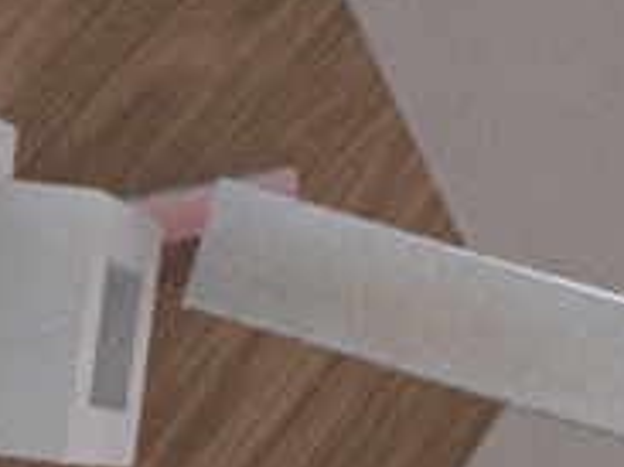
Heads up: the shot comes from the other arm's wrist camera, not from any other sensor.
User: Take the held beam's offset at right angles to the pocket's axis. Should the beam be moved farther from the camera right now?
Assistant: No

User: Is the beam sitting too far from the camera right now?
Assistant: Yes

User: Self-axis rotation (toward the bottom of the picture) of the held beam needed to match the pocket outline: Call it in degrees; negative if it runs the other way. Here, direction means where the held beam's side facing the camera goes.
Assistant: -2

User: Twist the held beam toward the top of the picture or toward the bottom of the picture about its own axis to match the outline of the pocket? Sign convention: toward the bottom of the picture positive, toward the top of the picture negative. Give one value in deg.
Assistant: -2

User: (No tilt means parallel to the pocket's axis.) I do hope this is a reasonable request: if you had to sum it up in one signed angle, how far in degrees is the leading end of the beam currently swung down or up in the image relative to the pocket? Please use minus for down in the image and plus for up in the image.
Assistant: +10°

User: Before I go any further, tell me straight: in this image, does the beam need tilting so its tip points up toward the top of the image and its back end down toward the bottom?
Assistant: No

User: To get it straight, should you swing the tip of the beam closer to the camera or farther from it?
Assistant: farther

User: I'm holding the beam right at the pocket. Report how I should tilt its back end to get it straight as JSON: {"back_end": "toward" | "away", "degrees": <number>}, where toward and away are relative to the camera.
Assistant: {"back_end": "toward", "degrees": 7}

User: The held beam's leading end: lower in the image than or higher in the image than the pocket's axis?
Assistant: Higher

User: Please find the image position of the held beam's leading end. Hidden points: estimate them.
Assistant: (207, 245)

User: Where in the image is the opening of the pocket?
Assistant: (117, 337)

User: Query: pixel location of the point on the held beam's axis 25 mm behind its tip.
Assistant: (524, 340)

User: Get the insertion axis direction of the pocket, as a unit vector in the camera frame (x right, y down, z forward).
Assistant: [-0.97, -0.12, 0.20]

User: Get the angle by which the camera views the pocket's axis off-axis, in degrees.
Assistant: 75 degrees

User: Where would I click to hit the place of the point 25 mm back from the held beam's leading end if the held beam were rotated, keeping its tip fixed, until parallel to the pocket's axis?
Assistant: (537, 280)

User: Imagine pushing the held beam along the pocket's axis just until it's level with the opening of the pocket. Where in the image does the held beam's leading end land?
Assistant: (140, 237)

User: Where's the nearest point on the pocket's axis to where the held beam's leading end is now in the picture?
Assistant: (185, 345)
